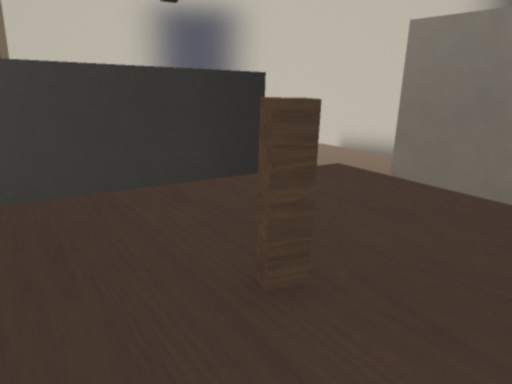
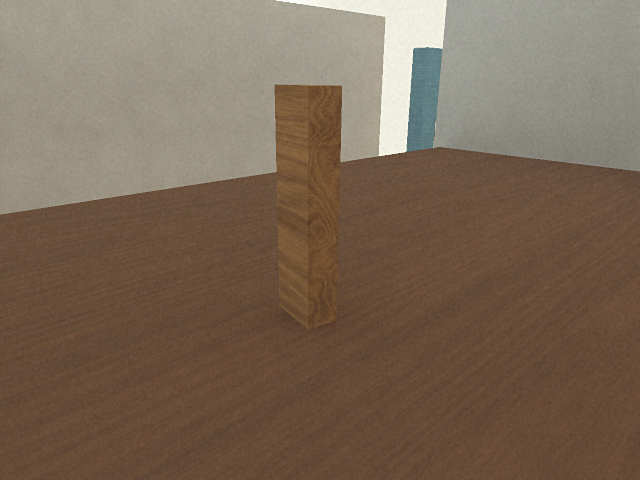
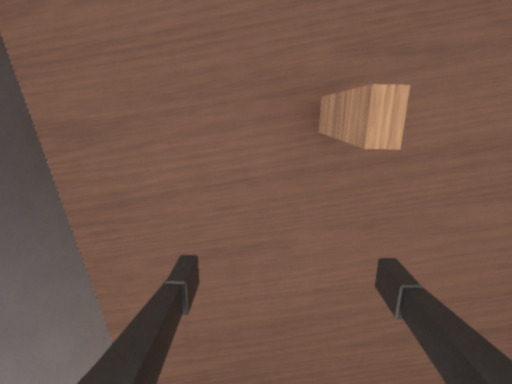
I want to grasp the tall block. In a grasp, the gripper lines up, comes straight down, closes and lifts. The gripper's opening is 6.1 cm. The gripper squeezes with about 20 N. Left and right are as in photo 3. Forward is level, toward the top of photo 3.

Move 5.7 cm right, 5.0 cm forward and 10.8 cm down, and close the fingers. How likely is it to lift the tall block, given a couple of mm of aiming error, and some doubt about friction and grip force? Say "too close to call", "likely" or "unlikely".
likely
